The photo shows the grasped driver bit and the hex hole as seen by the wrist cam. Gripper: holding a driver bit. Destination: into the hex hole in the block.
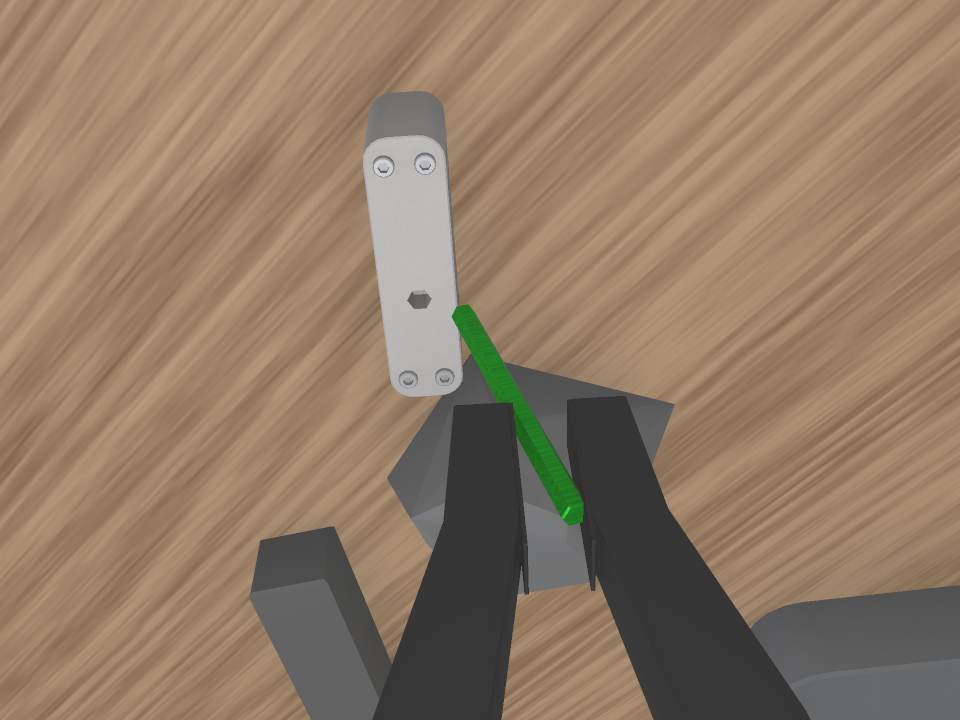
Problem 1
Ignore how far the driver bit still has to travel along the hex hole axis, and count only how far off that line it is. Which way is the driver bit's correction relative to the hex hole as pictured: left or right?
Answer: Left
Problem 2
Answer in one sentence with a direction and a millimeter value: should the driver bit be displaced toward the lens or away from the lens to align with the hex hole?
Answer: It should be displaced 2.8 mm away from the lens.
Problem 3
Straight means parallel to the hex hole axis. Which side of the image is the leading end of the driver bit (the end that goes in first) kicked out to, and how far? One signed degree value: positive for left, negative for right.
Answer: 15°
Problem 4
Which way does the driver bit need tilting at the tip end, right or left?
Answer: Right
